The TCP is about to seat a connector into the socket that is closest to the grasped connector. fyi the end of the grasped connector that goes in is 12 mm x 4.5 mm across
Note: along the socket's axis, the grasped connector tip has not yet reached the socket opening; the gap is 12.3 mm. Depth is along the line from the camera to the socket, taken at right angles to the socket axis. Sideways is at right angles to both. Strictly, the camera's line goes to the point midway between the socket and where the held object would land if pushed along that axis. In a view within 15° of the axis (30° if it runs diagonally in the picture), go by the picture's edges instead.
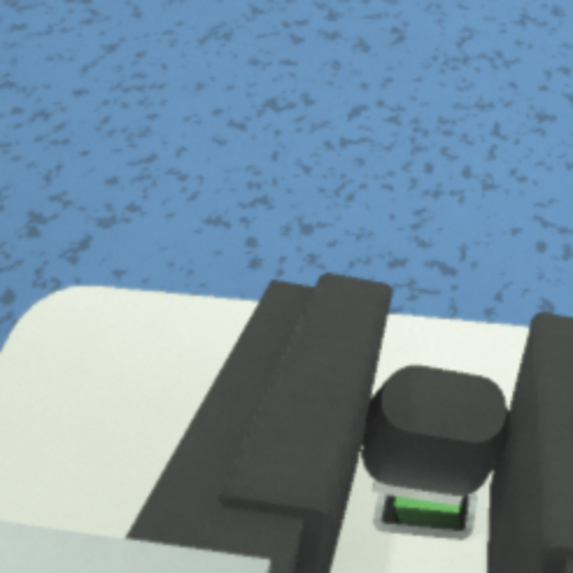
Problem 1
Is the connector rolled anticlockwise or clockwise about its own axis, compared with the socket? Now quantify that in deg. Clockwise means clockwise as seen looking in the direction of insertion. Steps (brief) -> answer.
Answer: Across its leading end, its midline runs from [374, 475] to [461, 488]
Matched to the socket, that would run from [374, 475] to [461, 488]
So it's rolled about 0°
Answer: 0°

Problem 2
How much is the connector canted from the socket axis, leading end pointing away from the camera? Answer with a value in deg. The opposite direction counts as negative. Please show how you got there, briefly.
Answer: Leading end at [418, 482]
30 mm back along its center line: [444, 404]
If it were straight, that would be at [393, 396]
The difference has a component of 23.0 px nearer to the camera
At about 8.65 px/mm, that's 23.0 / 8.65 = 2.7 mm
Its tail end leans asin(2.7 / 30) = 5° that way, so its leading end points further from the camera
Answer: 5
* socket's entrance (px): [425, 509]
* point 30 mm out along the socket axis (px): [404, 437]
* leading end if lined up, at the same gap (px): [418, 483]
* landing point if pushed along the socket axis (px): [426, 508]
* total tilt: 11°
